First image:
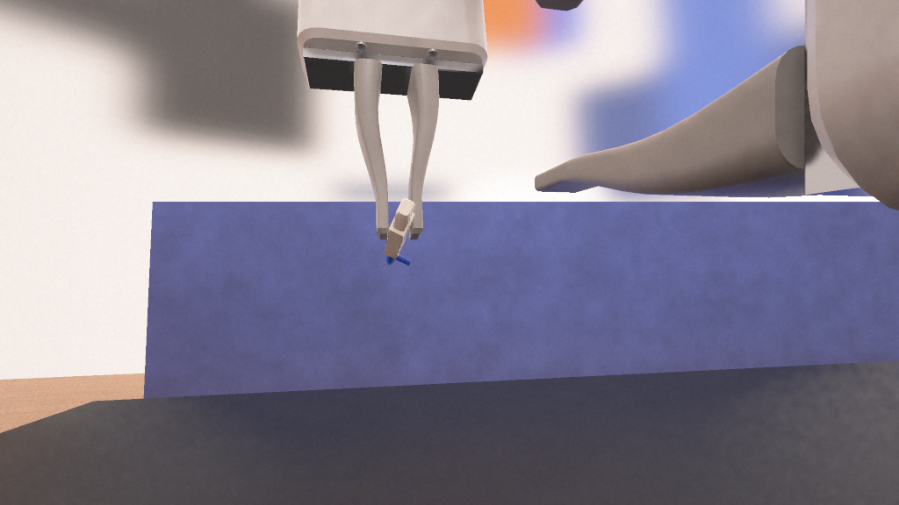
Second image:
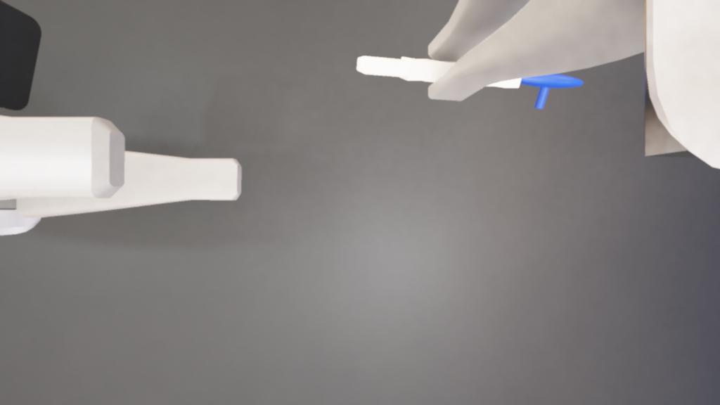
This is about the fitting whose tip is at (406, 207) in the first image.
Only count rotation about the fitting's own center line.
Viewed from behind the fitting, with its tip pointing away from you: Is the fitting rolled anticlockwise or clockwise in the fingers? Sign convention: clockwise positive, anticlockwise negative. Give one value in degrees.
-27

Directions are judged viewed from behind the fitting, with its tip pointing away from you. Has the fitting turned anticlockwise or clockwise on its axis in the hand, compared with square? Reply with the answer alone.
anticlockwise

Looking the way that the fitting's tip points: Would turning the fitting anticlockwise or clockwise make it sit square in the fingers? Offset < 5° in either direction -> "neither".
clockwise
